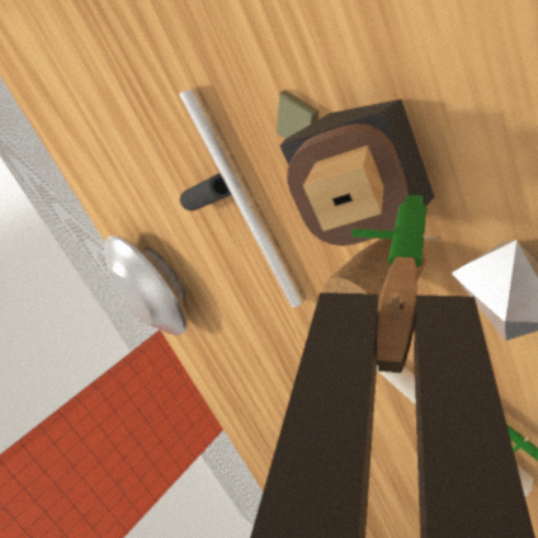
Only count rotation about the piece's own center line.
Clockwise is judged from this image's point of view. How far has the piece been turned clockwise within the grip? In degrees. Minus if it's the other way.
-1
